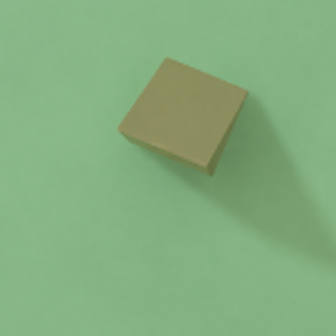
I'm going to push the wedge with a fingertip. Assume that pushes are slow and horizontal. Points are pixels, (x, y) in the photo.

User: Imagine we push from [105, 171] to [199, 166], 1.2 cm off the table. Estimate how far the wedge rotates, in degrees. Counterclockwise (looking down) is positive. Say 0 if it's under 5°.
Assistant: 18
